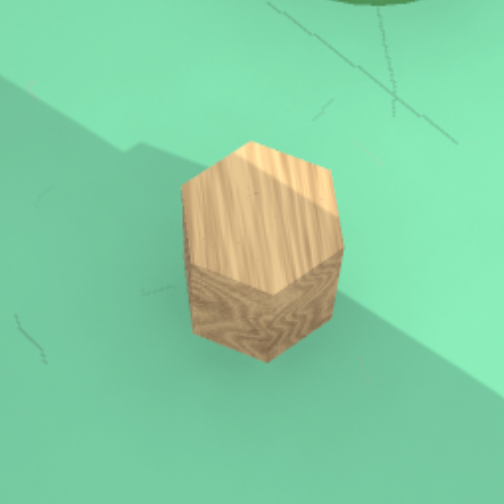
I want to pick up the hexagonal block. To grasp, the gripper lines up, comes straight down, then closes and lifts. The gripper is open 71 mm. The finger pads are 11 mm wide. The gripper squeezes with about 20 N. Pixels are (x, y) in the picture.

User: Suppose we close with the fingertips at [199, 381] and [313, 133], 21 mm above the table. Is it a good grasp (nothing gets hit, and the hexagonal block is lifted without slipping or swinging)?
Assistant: Yes
